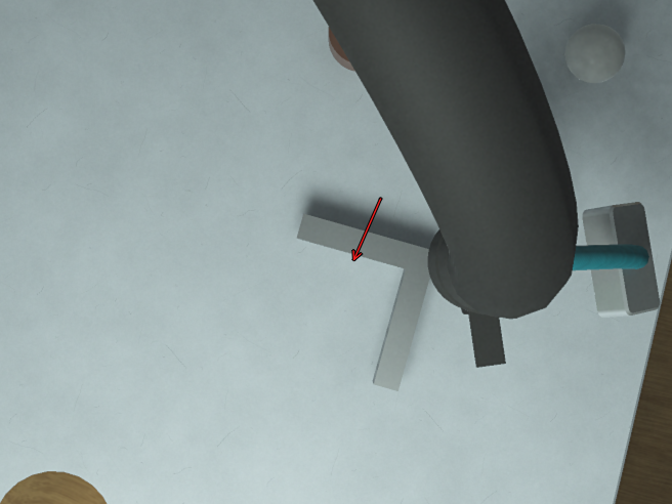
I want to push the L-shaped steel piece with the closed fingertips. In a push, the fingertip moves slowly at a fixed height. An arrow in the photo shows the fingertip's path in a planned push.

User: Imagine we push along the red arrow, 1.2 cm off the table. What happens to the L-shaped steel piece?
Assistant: It slides, and turns counterclockwise by about 20° (seen from above).
